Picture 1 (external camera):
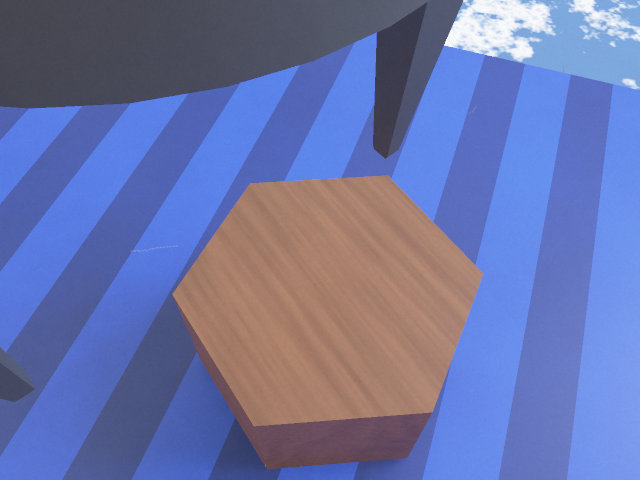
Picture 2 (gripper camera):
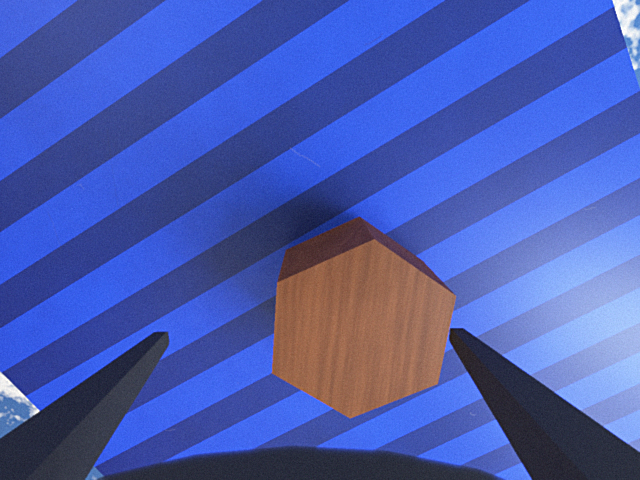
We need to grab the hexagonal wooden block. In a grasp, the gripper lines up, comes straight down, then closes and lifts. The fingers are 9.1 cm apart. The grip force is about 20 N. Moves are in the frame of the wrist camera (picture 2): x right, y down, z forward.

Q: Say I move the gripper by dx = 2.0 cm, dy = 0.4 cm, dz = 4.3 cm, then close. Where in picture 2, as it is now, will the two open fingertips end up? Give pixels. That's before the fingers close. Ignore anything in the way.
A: (255, 318) and (457, 316)

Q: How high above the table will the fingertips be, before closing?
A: 2.1 cm

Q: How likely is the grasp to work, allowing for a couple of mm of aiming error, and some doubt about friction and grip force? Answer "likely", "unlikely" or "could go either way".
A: likely
